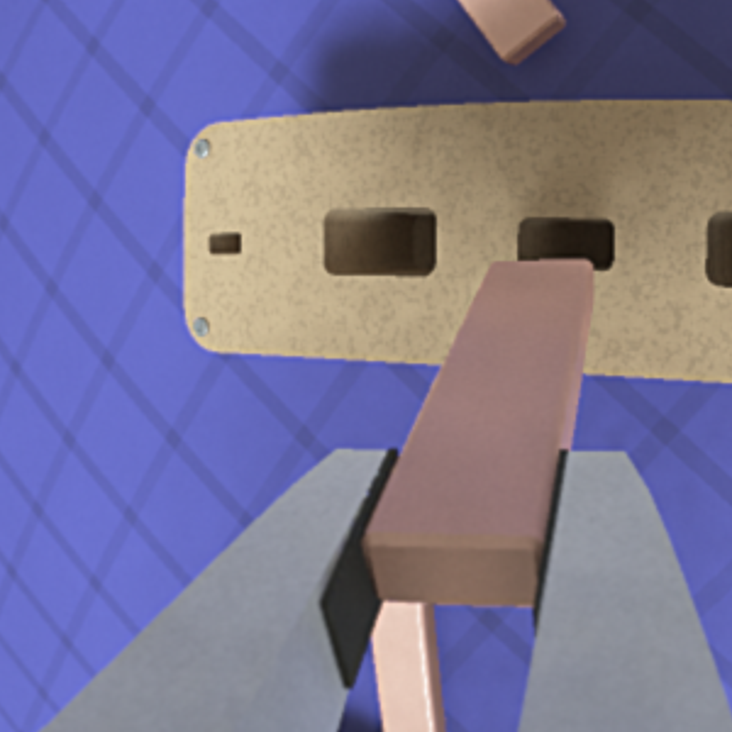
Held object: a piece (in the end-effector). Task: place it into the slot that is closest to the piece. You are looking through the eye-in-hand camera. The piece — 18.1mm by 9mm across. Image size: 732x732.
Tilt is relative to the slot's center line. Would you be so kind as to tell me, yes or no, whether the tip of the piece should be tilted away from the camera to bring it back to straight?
No
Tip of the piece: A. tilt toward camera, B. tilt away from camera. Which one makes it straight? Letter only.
A
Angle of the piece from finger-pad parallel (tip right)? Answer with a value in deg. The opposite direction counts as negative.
0
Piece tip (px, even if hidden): (542, 283)
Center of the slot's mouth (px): (565, 243)
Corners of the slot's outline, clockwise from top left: (518, 217), (615, 218), (613, 271), (517, 268)
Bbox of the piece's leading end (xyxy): [494, 263, 589, 302]
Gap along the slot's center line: 12.5 mm
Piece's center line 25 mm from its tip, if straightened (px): (487, 289)
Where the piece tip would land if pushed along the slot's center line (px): (563, 280)
